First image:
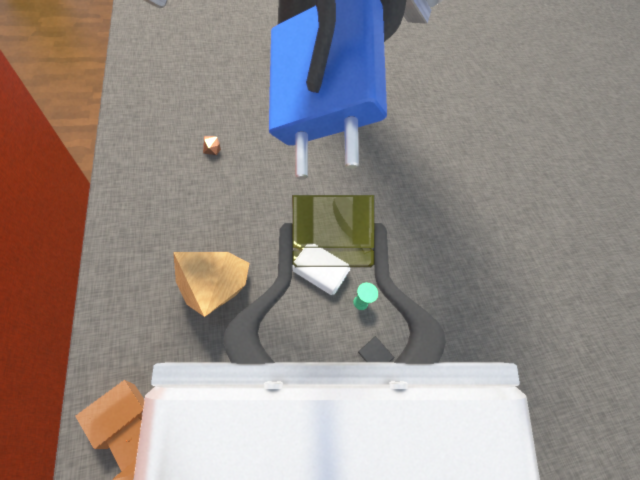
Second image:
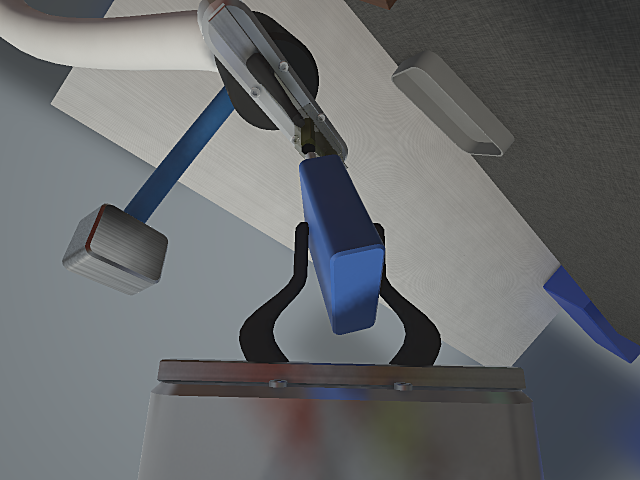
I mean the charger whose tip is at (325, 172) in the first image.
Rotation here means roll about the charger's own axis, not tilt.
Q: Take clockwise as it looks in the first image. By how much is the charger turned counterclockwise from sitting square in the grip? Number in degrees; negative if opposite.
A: -2.7
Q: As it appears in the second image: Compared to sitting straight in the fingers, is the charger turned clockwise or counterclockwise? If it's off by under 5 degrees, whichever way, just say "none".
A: none
